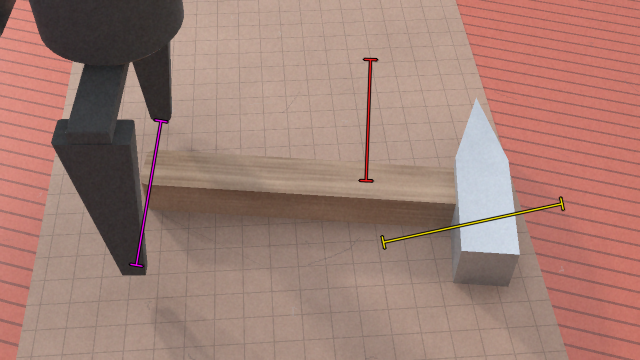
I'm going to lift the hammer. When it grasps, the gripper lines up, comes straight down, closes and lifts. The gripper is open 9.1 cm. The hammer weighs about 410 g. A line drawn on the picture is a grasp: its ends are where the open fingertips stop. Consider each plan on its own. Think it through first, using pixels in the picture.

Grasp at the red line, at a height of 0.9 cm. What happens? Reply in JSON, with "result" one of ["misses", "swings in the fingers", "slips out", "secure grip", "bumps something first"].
Open fingertips: (366, 180) and (370, 59)
Way in: a finger hits the hammer at (359, 167).
Answer: {"result": "bumps something first"}

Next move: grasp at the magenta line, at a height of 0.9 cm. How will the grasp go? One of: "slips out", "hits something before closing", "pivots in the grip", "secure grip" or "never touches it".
Open fingertips: (161, 120) and (136, 265)
Way in: clear.
The fingers overlap it by 1.0 cm from their tips.
Width at the pads: 2.1 cm
Once gripped, the pads press on it head-on.
Weight: about 410 g
Center of mass: (462, 199), 15.1 cm horizontally from the middle of where it's gripped
That's more twist than the pads can resist.
Answer: pivots in the grip
